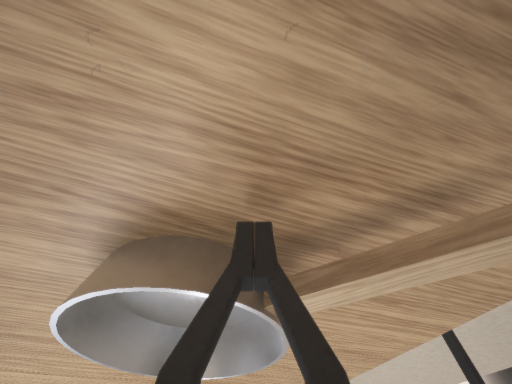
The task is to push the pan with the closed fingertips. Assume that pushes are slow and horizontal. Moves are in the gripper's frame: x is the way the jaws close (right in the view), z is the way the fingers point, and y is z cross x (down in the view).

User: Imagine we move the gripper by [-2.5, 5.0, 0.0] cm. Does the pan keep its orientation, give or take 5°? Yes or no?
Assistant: Yes

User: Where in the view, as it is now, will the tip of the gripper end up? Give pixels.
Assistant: [216, 280]

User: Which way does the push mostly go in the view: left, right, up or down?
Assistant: down
